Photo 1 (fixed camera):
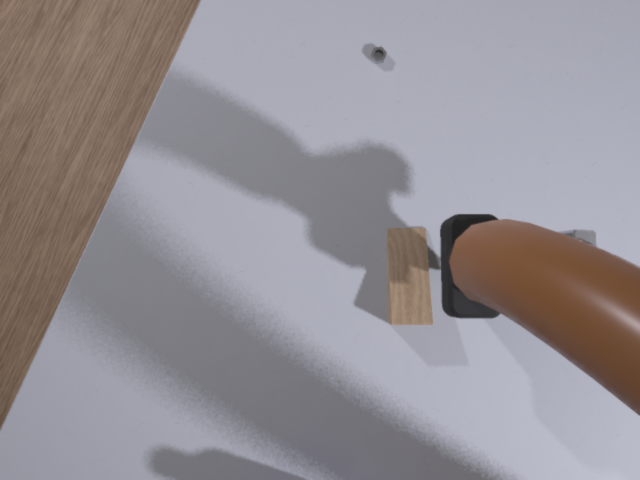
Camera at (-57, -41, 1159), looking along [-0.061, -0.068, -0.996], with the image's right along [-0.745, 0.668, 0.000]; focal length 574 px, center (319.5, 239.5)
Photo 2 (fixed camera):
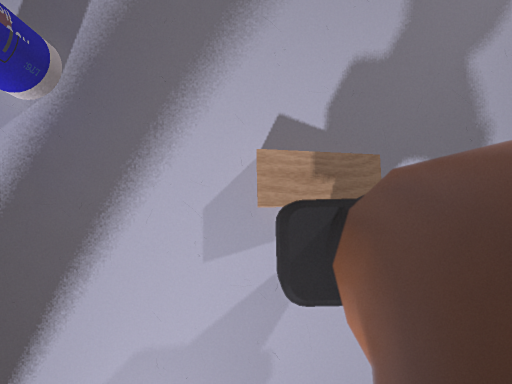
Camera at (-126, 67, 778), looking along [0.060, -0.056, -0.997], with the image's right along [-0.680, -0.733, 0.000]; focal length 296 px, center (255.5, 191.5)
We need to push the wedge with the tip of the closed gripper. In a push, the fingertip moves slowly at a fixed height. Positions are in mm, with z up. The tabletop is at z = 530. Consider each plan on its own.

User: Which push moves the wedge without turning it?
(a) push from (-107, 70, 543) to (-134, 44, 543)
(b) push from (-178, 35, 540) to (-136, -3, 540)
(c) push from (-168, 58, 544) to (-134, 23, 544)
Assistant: (c)

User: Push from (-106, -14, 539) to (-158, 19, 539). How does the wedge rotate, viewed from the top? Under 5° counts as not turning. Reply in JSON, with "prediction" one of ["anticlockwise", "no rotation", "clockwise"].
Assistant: {"prediction": "clockwise"}

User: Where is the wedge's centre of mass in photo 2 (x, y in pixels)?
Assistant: (303, 179)
